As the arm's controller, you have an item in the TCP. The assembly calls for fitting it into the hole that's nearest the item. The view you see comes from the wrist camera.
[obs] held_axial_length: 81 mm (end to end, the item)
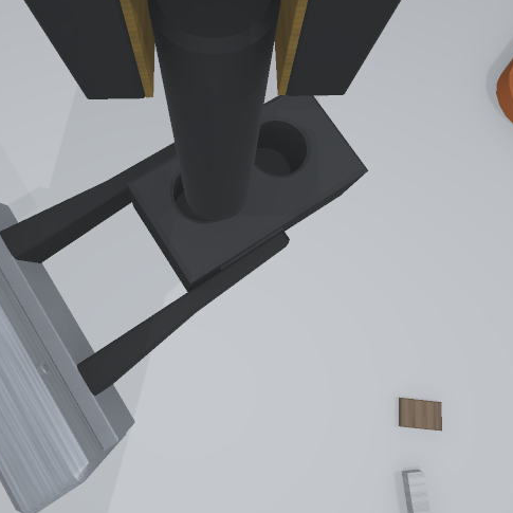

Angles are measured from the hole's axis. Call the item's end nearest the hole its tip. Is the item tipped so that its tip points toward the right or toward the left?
Its tip points toward the right.
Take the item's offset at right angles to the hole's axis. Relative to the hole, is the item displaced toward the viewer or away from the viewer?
Toward the viewer
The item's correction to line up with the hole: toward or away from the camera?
Away
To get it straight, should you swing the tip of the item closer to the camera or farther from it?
farther
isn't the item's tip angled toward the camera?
yes
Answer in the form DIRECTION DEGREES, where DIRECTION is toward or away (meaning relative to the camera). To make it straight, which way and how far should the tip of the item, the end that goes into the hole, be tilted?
away 1.9
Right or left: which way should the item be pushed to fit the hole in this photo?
It should be pushed to the left.
